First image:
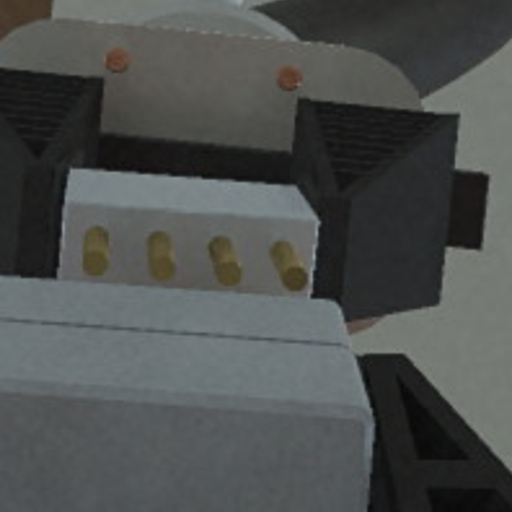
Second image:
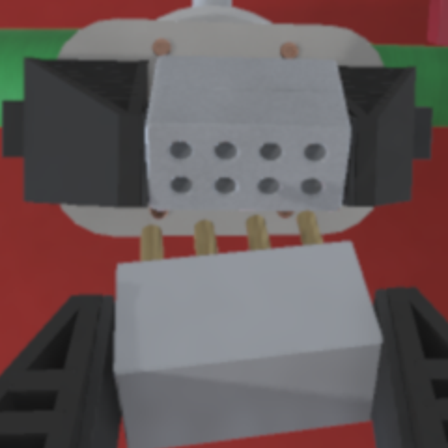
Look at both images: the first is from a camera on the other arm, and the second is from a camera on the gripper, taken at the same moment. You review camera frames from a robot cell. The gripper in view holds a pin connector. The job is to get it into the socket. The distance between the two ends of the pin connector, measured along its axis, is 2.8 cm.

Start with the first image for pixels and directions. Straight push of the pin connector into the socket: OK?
Not yet. Swing the pin connector's tail end 6° to the right, pivoting on its leading end. Roll it 2° clockwise, as seen from its tail end. Shift the pin connector 3.0 mm to the left and 1.2 mm further from the camera. Then guide it straight in.
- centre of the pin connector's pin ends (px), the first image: (192, 303)
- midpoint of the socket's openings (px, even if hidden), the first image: (156, 382)
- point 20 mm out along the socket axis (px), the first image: (167, 309)
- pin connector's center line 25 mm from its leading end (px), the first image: (179, 240)
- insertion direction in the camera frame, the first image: [-0.06, 0.12, -0.99]
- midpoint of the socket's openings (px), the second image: (247, 170)
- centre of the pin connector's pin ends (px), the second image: (230, 243)
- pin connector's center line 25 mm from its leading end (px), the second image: (249, 378)
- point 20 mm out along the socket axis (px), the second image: (249, 249)
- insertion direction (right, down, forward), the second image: [-0.05, -0.56, 0.83]
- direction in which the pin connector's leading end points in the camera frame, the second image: [-0.15, -0.56, 0.81]
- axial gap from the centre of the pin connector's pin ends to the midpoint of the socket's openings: 19.7 mm
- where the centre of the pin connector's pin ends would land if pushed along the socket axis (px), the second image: (231, 165)
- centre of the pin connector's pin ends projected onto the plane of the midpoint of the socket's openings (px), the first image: (186, 374)

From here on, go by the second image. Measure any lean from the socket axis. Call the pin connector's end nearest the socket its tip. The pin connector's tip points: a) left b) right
a

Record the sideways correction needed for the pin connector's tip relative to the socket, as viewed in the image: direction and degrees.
Right, 6°
